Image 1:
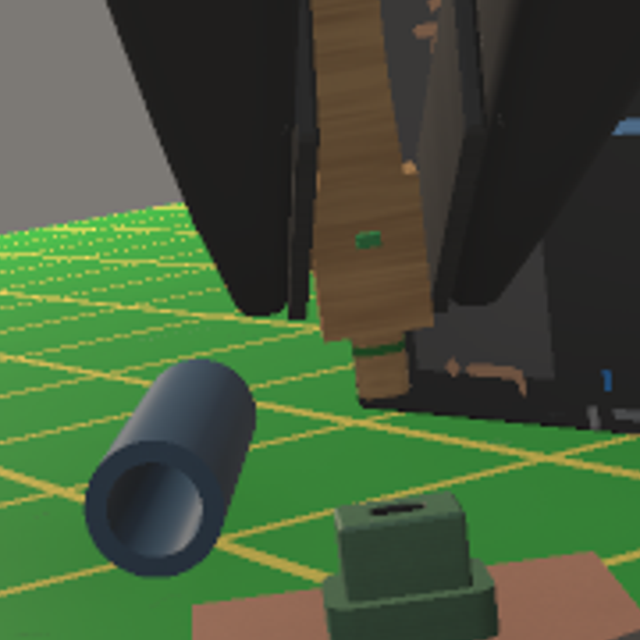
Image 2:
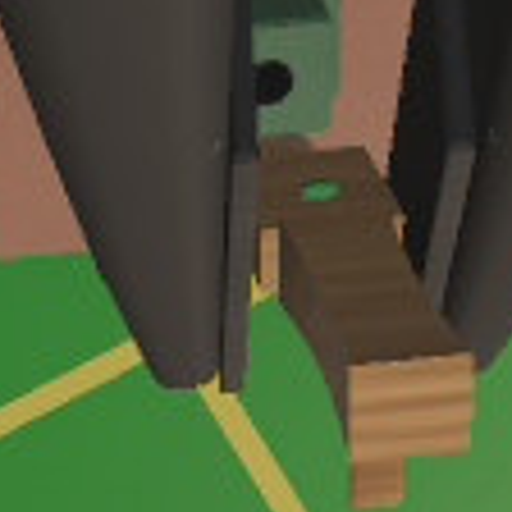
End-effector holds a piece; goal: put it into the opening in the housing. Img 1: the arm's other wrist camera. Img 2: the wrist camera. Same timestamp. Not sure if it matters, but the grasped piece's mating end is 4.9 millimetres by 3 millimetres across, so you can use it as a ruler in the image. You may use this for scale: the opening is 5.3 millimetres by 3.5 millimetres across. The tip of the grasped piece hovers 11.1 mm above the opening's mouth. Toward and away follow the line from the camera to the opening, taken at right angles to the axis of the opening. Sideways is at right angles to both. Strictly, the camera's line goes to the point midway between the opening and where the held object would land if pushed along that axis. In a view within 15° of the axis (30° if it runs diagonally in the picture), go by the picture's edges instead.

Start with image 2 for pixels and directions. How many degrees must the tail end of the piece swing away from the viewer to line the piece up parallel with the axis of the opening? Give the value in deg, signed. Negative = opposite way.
8

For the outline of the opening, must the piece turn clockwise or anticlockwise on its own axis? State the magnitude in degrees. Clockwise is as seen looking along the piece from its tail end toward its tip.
0°

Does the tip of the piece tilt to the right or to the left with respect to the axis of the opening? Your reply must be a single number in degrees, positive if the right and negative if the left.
-3

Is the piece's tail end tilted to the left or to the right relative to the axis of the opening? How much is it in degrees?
Right, 3°

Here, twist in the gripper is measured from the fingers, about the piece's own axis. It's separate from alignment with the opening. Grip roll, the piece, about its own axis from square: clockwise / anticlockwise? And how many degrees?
Anticlockwise, 1°

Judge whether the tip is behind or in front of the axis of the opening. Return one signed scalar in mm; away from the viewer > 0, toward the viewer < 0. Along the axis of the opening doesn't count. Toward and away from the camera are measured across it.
0
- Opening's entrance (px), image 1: (397, 508)
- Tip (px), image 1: (384, 392)
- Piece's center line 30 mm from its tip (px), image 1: (345, 66)
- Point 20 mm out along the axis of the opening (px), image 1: (373, 297)
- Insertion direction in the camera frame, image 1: [0.14, 0.95, 0.27]
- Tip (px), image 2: (281, 152)
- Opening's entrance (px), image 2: (258, 83)
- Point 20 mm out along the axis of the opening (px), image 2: (301, 210)
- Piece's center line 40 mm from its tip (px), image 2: (392, 372)
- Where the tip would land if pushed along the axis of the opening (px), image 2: (257, 83)
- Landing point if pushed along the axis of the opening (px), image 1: (397, 508)
